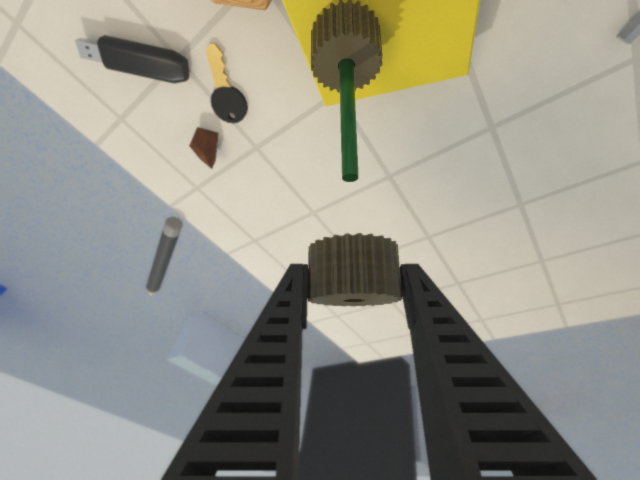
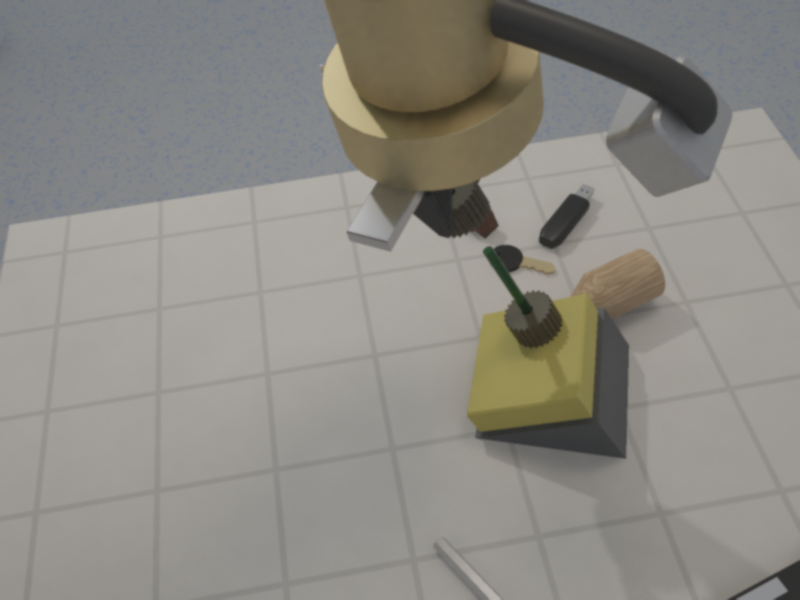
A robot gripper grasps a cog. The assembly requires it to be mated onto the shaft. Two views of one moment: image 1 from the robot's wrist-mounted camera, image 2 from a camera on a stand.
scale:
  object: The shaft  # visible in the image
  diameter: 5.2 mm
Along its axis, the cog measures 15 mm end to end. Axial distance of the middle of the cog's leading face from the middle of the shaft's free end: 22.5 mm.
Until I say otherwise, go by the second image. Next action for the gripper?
It's lined up and straight, so guide it straight on.
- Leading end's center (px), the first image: (352, 248)
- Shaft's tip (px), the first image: (350, 178)
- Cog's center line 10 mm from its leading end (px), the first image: (353, 282)
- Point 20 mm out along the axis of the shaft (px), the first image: (352, 239)
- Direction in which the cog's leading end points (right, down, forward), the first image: [0.00, -0.95, 0.32]
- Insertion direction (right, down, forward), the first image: [0.00, -0.95, 0.32]
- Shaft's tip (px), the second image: (487, 250)
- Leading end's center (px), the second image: (464, 216)
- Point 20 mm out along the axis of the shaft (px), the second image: (468, 220)
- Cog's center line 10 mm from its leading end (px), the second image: (454, 201)
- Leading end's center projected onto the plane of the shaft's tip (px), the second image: (486, 250)
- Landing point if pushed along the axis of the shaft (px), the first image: (350, 178)
